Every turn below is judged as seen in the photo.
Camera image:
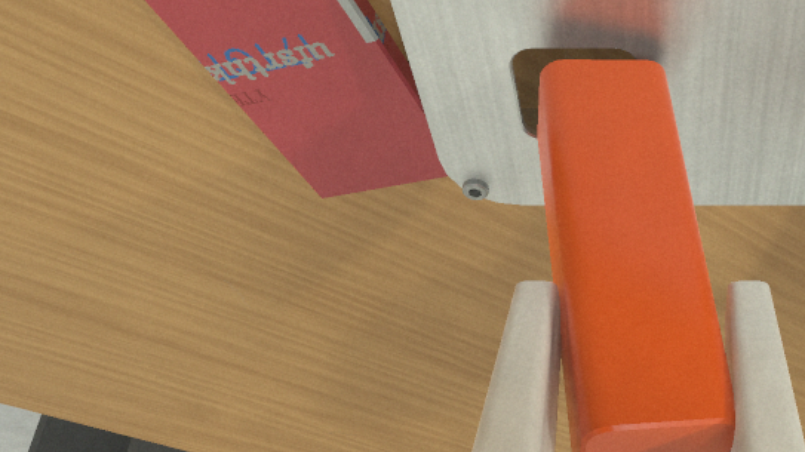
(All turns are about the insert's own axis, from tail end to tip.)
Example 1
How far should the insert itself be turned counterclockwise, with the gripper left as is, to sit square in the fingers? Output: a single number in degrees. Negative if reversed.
+8
